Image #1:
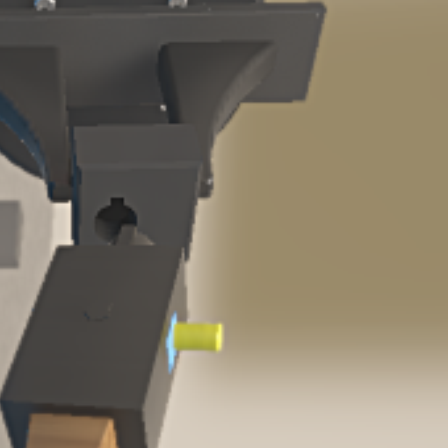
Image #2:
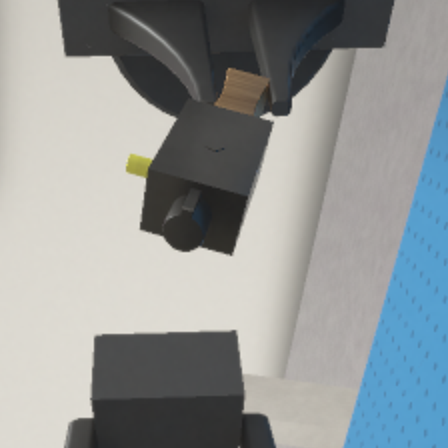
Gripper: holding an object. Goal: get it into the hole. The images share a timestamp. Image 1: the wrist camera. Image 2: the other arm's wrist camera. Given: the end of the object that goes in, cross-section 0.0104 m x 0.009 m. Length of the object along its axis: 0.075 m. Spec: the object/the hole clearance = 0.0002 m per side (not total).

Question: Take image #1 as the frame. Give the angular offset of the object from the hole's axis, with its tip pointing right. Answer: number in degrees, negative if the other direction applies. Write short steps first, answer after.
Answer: Tip at [132, 251]
30 mm back along its center line: [96, 370]
If it were straight, that would be at [149, 364]
The difference has a component of 53.9 px left
At about 6.41 px/mm, that's 53.9 / 6.41 = 8.4 mm
Its tail end leans asin(8.4 / 30) = 16° that way, so its tip points right
Answer: 16

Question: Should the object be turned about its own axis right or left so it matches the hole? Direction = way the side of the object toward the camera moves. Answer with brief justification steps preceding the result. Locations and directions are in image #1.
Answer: Across its tip, its midline runs from [109, 251] to [155, 252]
Matched to the hole, that would run from [109, 248] to [155, 255]
So it's rolled about 10° left
Answer: right

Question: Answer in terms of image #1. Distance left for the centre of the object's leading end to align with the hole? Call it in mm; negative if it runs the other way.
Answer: 2.4

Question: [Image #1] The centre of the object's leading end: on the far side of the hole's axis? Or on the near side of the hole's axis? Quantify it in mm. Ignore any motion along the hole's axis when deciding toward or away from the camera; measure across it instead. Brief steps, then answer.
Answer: Image #1: tip at [132, 251], hole at [115, 223]
Image #2: tip at [182, 234], hole at [188, 377]
Let g be the gap along the axis, d the offset away from image #1's camera, and s the offset to the right in image #1
s ≈ 2.4 mm
In image #1 it looks 5.3 mm out along the axis: 0.55 g + 0.84 d - 0.01 s = 5.3
In image #2 it looks 29.5 mm out along the axis: 0.74 g - 0.65 d + 0.15 s = 29.5
Solving: g = 28.5 mm, d = -12.3 mm
Answer: 12.3 mm to the near side
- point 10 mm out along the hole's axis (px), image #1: [119, 251]
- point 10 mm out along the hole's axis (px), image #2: [186, 340]
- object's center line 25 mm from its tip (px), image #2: [208, 176]
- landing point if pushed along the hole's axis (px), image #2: [188, 330]
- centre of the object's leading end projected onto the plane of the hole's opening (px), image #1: [119, 168]
